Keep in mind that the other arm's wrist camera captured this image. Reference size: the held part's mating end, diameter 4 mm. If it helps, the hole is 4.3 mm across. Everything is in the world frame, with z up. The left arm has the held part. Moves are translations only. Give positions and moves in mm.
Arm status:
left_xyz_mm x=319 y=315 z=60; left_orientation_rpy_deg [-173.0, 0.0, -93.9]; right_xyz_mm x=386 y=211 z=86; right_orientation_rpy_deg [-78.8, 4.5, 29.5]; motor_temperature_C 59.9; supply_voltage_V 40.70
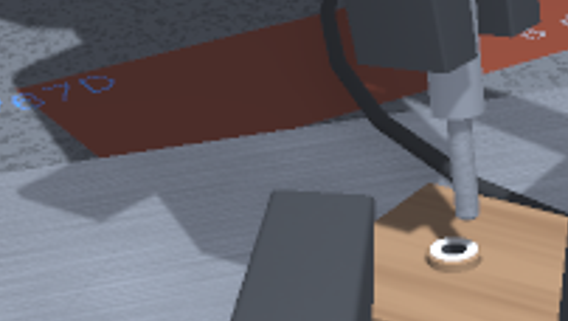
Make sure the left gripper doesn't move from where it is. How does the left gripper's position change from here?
x=0 y=0 z=0
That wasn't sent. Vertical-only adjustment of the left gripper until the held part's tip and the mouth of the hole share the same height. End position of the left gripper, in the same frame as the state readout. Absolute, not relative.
x=319 y=315 z=53
